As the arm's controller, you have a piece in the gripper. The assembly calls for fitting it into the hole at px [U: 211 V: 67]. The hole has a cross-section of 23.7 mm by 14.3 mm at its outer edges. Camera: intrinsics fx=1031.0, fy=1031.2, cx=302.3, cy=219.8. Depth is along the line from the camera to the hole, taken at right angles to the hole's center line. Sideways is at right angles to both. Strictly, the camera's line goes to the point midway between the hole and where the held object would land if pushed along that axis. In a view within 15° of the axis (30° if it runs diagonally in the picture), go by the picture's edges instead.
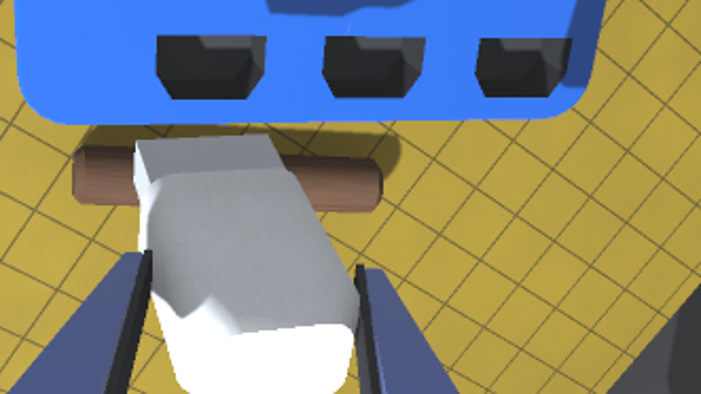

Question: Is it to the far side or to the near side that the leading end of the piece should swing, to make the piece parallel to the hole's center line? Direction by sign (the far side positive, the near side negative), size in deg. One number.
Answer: 12
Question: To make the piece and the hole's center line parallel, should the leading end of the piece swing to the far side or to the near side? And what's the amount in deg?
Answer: Far side, 12°
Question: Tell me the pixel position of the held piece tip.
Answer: (199, 169)
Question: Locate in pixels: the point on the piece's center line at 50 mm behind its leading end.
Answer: (280, 364)
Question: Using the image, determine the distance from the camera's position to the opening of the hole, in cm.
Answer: 22.5 cm
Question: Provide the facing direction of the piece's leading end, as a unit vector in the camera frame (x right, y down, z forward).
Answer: [-0.30, -0.58, 0.75]
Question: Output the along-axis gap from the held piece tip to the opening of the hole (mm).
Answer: 45 mm
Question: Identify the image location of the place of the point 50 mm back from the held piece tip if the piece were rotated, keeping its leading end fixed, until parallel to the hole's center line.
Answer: (262, 309)
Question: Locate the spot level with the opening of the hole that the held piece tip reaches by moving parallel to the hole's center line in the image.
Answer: (164, 91)
